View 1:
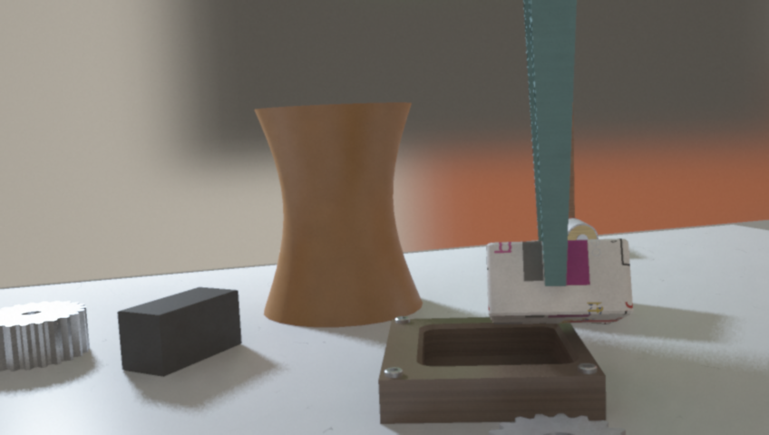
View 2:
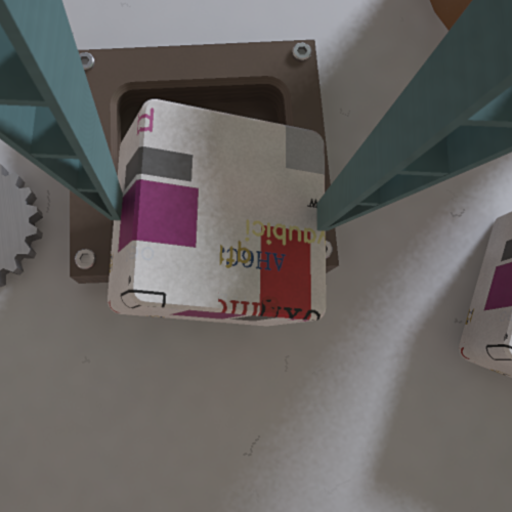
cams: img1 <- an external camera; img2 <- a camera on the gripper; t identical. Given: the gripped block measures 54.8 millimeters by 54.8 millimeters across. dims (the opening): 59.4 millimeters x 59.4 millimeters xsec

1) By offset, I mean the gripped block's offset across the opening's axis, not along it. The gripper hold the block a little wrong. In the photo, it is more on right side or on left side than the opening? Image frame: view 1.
Right side
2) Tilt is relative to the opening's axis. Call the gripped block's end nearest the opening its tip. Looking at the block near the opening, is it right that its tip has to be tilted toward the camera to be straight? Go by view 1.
No
